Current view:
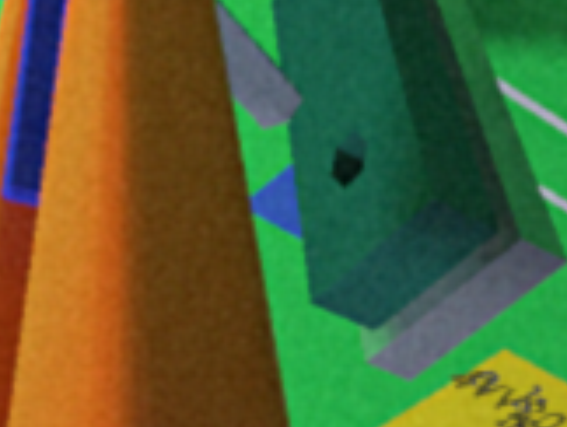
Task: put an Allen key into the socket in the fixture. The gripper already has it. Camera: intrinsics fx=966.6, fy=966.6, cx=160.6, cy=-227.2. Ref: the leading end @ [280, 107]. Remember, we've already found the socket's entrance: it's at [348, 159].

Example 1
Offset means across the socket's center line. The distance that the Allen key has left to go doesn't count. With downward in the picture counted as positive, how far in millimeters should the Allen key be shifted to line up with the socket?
+1.6 mm
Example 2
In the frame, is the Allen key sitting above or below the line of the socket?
Above
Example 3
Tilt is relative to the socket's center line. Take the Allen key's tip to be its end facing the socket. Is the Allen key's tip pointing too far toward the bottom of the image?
Yes
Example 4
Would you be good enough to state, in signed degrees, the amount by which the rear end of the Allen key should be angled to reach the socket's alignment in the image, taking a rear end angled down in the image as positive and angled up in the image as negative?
+17°
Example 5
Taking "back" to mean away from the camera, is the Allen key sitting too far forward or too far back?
too far forward
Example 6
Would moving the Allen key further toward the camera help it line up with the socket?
No
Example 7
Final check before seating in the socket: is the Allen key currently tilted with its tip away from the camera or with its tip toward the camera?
It is tilted with its tip 11° away from the camera.
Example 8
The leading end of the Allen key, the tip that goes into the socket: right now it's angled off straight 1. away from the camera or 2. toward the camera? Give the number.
1
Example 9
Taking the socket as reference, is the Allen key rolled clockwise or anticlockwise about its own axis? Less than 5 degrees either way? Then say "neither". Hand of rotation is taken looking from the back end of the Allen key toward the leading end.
Clockwise
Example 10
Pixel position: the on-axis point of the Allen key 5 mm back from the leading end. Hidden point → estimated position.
[252, 76]
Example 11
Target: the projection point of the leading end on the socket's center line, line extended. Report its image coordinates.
[257, 114]
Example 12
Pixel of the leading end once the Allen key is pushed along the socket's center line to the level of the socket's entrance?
[374, 154]
